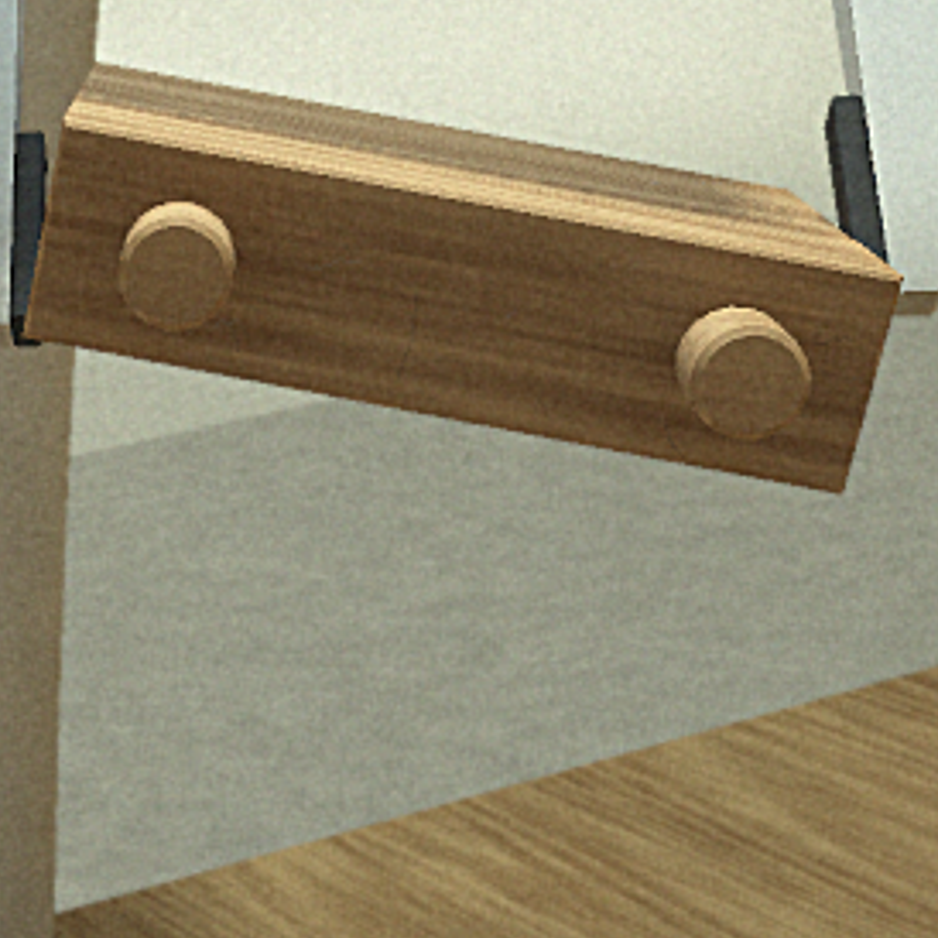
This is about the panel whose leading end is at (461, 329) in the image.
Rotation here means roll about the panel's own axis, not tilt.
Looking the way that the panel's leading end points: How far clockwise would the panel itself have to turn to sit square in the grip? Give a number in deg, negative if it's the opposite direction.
13
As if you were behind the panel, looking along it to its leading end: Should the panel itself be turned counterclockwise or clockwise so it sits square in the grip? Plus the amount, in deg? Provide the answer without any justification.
13° clockwise
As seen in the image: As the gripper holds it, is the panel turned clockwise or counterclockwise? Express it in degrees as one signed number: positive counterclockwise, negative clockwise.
-13
